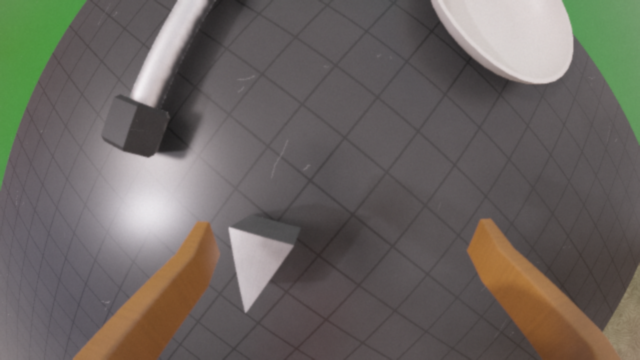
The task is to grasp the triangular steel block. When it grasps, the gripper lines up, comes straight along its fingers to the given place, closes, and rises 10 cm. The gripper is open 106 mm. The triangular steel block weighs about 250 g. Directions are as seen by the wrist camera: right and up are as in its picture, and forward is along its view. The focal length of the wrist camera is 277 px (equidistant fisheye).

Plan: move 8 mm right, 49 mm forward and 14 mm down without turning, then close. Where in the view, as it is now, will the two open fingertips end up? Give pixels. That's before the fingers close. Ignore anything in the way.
(261, 246) and (441, 243)

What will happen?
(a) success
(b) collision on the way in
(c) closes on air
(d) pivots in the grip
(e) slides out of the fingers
b

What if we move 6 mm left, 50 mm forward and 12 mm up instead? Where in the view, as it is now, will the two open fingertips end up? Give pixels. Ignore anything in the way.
(236, 199) and (420, 199)
